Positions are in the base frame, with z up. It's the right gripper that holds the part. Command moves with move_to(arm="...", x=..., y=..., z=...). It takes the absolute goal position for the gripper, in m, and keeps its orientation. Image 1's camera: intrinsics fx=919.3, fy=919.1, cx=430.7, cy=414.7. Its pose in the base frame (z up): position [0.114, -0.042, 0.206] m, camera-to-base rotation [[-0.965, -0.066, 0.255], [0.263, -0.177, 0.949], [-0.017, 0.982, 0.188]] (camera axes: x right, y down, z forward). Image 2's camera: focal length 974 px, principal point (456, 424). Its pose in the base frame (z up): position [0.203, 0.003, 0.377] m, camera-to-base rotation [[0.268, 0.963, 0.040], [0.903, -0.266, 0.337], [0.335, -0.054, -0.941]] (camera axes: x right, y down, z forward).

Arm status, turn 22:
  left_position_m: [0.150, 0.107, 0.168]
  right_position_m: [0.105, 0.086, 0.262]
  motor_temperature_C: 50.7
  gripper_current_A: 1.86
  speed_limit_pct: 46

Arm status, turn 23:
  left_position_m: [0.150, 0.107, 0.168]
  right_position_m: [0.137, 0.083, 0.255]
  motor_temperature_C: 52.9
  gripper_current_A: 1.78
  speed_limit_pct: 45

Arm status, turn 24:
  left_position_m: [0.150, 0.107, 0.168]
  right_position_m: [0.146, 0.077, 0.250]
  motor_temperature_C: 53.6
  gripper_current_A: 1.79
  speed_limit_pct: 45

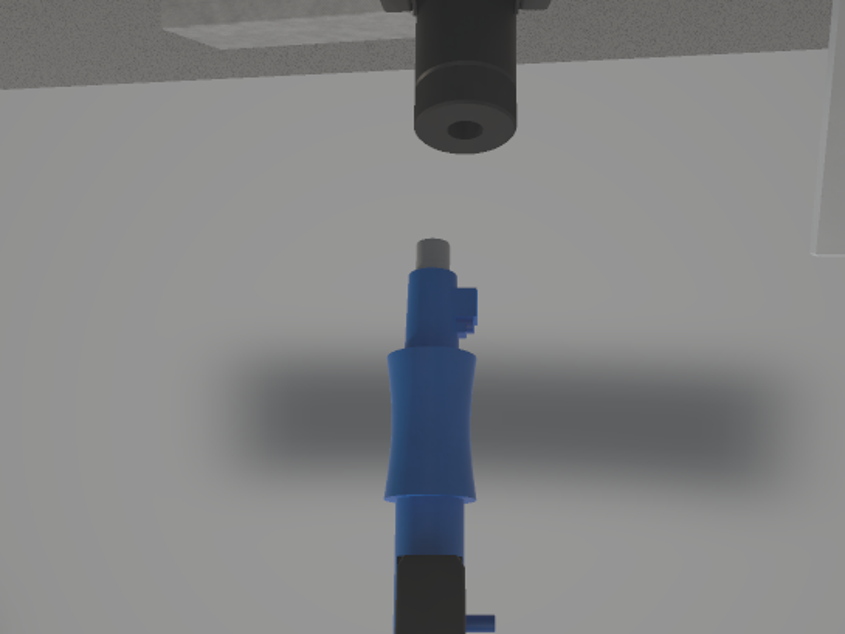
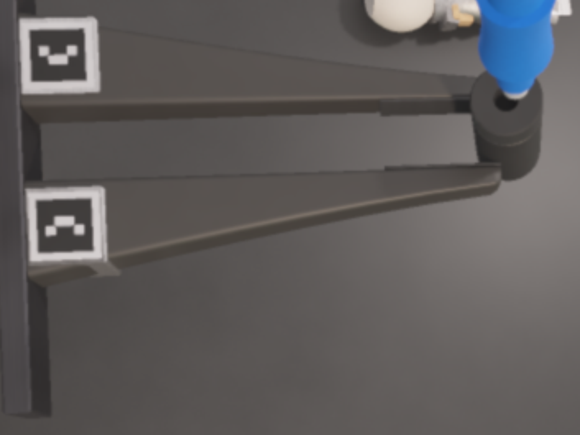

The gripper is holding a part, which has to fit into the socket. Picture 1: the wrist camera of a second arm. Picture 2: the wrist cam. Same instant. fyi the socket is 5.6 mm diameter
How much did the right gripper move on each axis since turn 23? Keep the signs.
[0.009, -0.006, -0.005]
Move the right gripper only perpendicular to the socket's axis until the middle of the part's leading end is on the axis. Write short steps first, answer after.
Now at [0.146, 0.077, 0.250]
Move by [-0.005, 0.000, -0.001]
x: 0.146 - 0.005 = 0.141
y: 0.077 + 0.000 = 0.077
z: 0.250 - 0.001 = 0.249
Answer: move_to(arm="right", x=0.141, y=0.077, z=0.249)
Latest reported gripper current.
1.79 A
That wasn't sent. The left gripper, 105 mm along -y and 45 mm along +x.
move_to(arm="left", x=0.195, y=0.002, z=0.168)
